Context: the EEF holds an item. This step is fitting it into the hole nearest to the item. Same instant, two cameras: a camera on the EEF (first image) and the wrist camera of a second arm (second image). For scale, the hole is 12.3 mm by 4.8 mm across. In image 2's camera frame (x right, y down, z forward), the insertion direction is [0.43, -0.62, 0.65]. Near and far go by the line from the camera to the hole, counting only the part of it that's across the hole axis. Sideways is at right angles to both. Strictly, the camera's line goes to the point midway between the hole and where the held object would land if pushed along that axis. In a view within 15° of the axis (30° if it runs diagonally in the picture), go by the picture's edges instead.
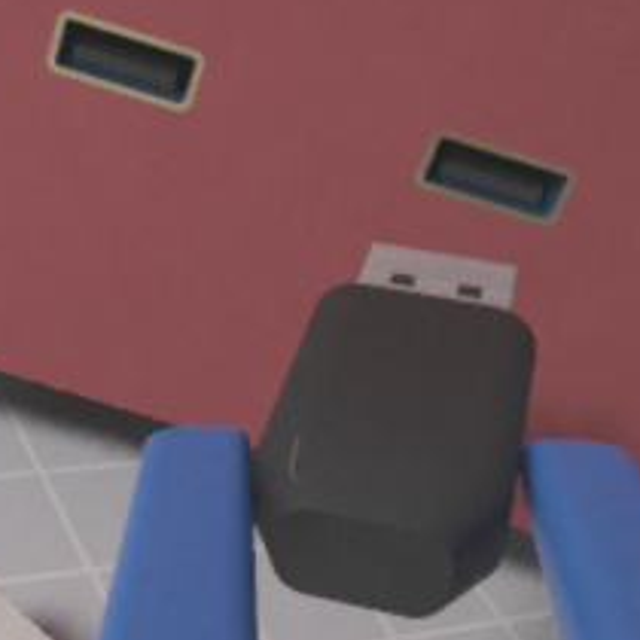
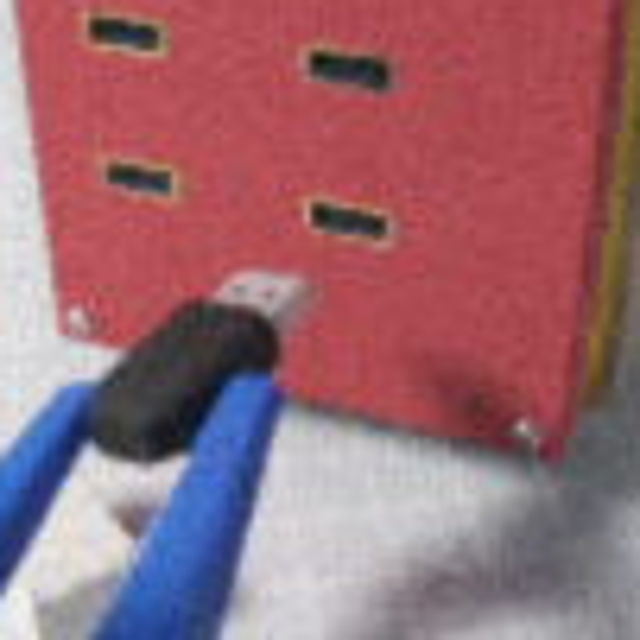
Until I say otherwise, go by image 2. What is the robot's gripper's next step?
Swing the item's back end 8.3° right and 5.2° closer to the camera, pivoting on its tip. Turn it 14.2° clockwise, as seen from its back end. Move the item 2.9 mm right and 4.5 mm closer to the camera. Then slide it straight in.
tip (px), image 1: [441, 276]
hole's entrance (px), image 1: [495, 178]
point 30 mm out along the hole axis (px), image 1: [521, 364]
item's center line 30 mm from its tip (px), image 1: [382, 487]
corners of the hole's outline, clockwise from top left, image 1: [441, 135], [570, 176], [547, 220], [421, 180]
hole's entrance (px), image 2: [347, 221]
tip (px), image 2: [278, 286]
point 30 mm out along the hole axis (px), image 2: [270, 336]
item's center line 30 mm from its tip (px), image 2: [156, 405]
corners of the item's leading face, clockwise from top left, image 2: [241, 269], [309, 277], [316, 304], [248, 296]
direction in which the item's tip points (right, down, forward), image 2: [0.58, -0.58, 0.57]
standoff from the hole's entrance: 15.9 mm
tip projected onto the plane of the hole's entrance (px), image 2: [318, 229]
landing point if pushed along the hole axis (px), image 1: [435, 187]
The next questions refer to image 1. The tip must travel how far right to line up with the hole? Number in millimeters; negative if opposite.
+5.4
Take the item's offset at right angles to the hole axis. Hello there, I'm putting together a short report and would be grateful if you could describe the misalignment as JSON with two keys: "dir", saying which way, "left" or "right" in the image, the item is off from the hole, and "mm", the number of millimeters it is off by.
{"dir": "left", "mm": 5.4}
